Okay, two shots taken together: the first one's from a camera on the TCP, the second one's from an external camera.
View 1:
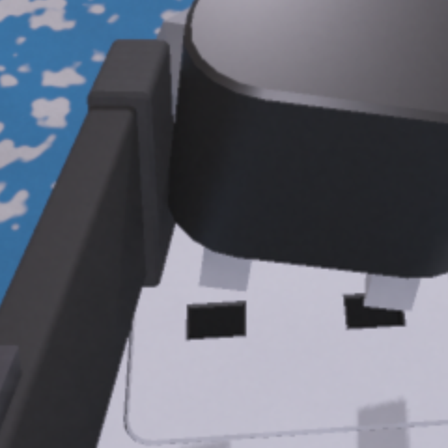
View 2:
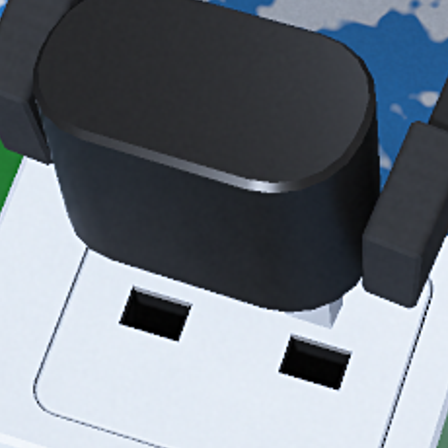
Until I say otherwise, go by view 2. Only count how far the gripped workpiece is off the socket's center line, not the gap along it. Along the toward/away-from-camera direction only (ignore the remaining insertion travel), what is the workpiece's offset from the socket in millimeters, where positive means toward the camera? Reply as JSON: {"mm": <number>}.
{"mm": -2.8}
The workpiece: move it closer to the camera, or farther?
Closer
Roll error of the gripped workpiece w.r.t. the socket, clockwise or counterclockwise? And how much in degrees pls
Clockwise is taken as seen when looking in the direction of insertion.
Clockwise, 6°
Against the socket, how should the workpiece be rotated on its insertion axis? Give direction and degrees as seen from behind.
Anticlockwise 6°
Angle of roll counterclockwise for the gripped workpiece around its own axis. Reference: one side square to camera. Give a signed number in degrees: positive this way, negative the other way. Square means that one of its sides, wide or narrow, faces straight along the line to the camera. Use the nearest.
-31
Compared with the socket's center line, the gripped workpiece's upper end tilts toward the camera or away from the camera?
Away
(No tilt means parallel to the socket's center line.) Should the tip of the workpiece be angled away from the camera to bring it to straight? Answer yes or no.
yes
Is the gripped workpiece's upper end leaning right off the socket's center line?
No
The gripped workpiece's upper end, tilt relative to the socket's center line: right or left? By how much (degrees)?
Left, 9°
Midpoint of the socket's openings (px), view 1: [295, 315]
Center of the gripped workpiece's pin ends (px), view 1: [305, 289]
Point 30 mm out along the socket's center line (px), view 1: [290, 164]
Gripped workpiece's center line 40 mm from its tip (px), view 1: [354, 64]
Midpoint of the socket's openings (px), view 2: [235, 337]
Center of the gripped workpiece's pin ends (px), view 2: [234, 286]
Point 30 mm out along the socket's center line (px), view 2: [250, 222]
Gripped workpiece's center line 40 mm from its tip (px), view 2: [204, 101]
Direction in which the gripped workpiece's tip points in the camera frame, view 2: [0.15, 0.41, 0.90]
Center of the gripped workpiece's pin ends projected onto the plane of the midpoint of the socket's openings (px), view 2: [230, 318]
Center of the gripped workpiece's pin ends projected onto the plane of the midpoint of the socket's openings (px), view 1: [306, 329]
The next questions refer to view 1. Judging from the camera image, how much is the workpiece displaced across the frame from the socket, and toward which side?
1.5 mm toward the right
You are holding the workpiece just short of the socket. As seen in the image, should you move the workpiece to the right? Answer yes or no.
No
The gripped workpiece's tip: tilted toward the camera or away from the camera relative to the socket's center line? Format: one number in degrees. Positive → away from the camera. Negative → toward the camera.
0
